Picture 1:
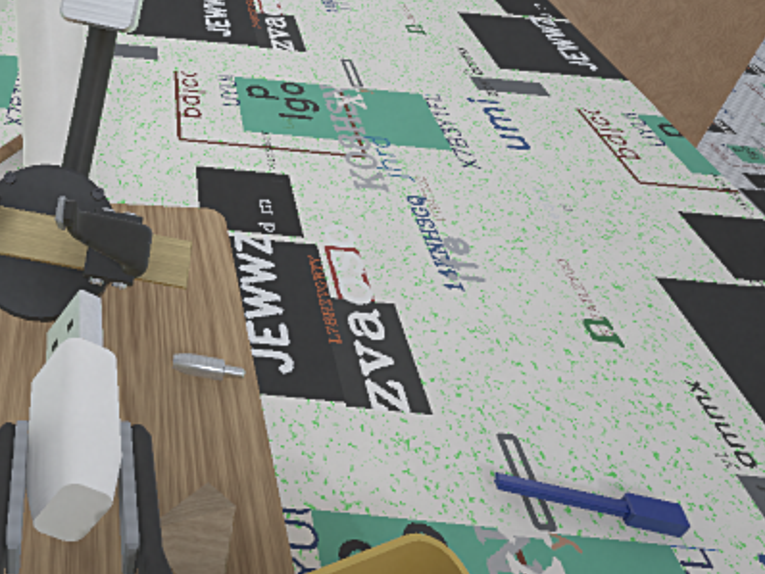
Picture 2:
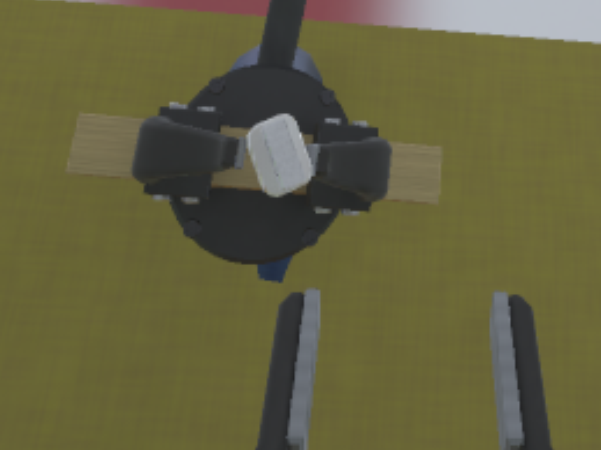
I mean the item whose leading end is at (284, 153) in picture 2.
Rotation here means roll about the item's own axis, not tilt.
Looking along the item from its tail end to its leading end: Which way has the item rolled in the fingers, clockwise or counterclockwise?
Clockwise
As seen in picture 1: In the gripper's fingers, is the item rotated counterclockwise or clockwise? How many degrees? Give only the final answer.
28° clockwise
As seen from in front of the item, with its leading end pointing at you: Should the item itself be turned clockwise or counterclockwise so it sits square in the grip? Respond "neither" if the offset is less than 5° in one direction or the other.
Clockwise
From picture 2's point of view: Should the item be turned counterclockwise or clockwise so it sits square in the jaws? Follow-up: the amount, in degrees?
28° clockwise
